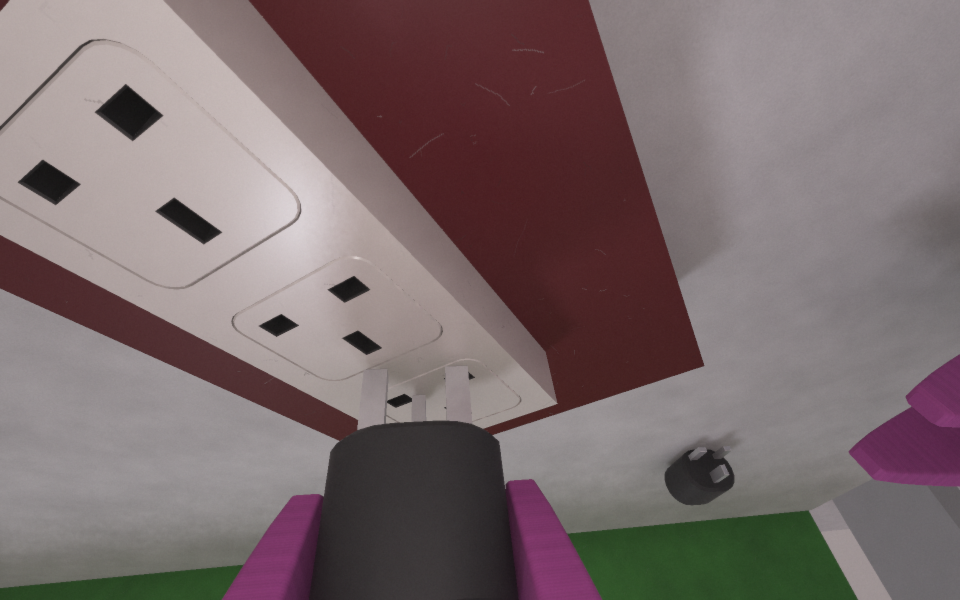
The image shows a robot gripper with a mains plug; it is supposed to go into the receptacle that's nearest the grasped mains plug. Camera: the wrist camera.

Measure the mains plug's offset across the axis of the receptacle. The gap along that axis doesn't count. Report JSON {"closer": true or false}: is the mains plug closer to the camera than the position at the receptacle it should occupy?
{"closer": true}
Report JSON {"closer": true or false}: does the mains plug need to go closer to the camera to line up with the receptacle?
{"closer": false}
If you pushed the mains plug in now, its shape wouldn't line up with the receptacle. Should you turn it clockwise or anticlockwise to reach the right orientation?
Turn it anticlockwise.
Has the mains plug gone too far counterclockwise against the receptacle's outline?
No
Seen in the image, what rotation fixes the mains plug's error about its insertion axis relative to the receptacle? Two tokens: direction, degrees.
anticlockwise 33
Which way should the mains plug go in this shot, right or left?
It should go right.
